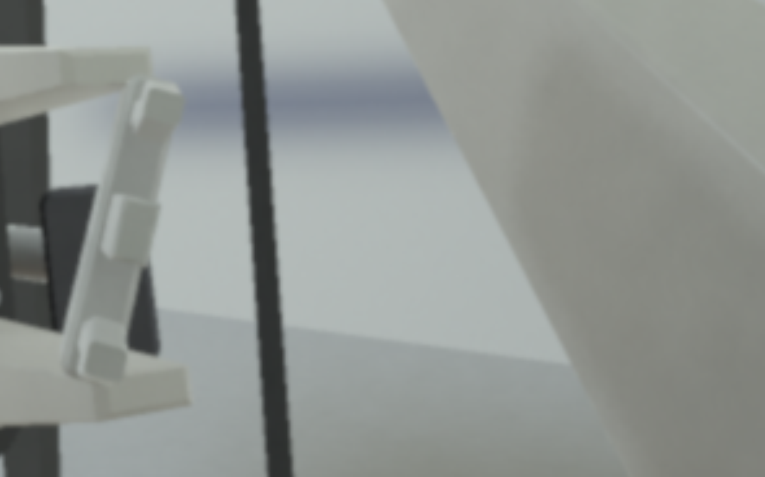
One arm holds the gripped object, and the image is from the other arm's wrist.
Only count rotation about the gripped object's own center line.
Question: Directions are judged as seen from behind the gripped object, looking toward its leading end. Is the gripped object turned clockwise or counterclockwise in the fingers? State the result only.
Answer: counterclockwise
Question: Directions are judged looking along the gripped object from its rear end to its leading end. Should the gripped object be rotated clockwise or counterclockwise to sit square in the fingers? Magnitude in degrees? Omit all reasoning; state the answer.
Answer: 20 degrees clockwise
